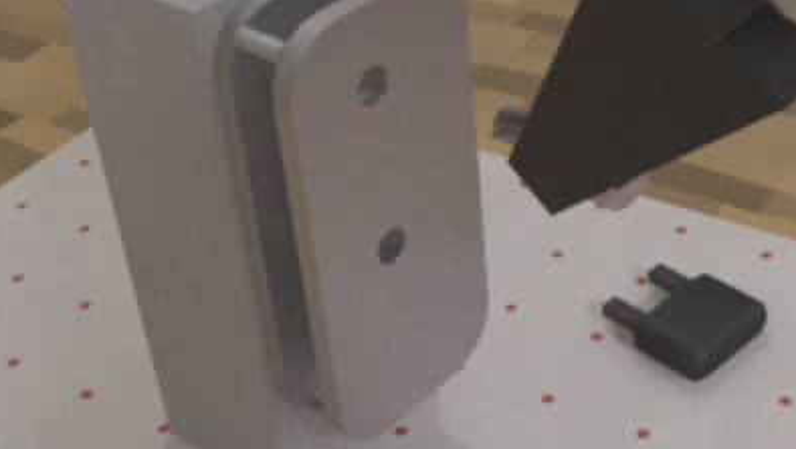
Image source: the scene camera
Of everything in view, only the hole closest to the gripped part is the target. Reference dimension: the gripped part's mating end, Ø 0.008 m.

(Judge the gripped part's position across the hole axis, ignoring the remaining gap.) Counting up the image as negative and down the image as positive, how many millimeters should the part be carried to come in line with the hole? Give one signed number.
+3 mm

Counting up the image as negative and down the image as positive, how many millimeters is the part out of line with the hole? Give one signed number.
-3 mm
